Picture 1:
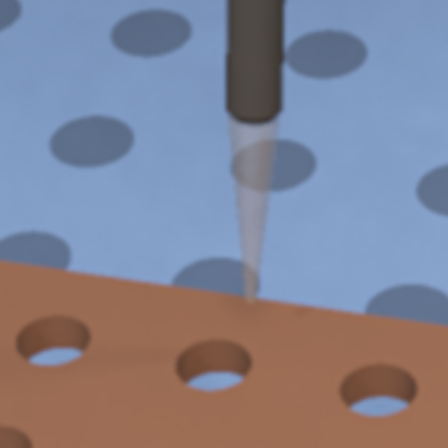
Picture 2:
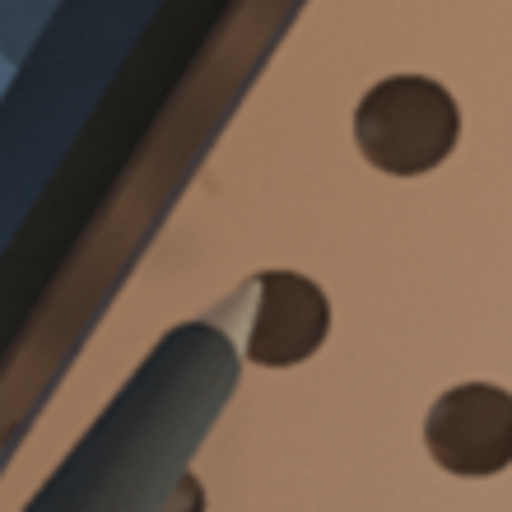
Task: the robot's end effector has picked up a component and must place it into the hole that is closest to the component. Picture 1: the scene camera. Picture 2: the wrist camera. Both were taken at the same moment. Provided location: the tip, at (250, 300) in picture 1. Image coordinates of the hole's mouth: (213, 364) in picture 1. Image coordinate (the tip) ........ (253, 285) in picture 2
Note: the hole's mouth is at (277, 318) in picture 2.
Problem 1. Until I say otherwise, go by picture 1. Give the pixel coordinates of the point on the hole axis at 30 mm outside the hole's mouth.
(191, 157)

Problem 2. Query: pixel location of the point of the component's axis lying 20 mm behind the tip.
(253, 138)

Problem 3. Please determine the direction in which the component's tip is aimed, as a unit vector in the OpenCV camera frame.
[-0.03, 0.85, 0.52]

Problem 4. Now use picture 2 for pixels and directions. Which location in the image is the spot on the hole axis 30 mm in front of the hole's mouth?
(310, 491)

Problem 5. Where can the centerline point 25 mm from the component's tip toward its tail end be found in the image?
(192, 371)

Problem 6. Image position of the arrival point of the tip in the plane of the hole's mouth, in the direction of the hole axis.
(249, 256)

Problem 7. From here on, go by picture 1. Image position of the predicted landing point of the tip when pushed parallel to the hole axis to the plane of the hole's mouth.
(254, 341)

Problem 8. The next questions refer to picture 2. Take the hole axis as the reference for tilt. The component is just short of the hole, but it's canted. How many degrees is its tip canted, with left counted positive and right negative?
-12°

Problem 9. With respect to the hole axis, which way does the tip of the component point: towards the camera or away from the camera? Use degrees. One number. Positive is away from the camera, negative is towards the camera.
11

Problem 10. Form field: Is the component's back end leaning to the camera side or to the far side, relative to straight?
The back end leans 11° to the camera side.

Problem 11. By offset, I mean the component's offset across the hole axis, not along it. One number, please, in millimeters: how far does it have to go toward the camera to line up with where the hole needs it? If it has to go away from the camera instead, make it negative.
-6 mm

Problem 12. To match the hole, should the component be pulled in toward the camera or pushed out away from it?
Pushed out

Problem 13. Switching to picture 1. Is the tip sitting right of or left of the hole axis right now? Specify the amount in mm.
5 mm right
